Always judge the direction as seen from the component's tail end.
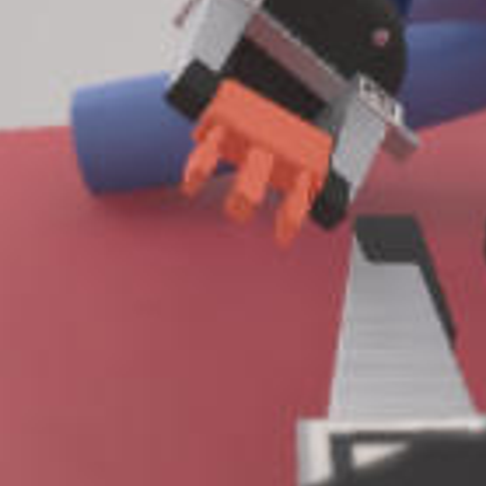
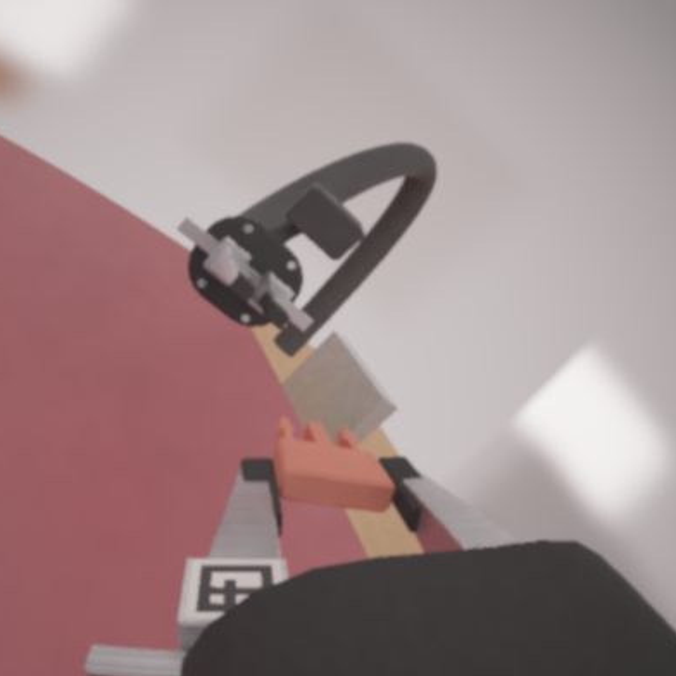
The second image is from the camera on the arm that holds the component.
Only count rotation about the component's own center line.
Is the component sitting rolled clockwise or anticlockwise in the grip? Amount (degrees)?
Clockwise, 10°
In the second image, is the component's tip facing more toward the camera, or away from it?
Away
